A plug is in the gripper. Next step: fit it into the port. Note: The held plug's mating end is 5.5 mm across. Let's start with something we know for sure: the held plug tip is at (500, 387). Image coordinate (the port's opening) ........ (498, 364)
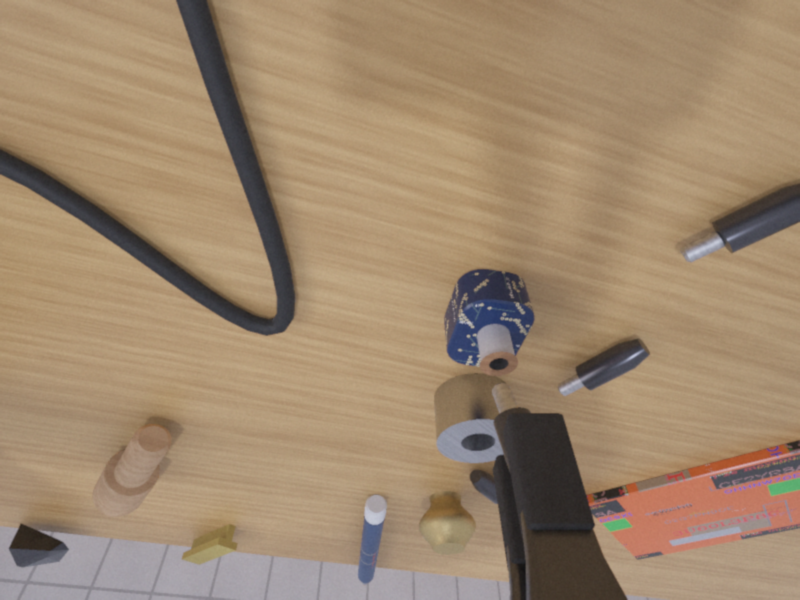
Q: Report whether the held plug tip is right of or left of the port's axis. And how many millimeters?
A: Left, 0.9 mm
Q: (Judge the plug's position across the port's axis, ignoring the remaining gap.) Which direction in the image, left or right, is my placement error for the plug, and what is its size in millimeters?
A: Left, 0.9 mm
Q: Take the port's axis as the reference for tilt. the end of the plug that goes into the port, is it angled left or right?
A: left
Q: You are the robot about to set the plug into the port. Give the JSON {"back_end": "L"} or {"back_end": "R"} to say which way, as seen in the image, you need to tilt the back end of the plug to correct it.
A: {"back_end": "L"}
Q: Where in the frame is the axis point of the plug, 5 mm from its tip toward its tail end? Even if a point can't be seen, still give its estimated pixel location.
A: (505, 401)
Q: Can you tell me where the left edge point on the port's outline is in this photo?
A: (489, 365)
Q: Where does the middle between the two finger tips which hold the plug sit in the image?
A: (524, 443)
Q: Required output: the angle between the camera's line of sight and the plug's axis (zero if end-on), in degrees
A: 56°
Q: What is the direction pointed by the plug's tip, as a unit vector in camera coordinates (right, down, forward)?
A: [-0.15, -0.66, 0.73]
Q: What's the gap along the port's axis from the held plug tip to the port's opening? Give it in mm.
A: 8.6 mm
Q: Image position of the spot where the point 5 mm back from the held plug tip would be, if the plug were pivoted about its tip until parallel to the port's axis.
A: (502, 401)
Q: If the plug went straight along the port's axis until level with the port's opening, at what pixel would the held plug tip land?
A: (495, 364)
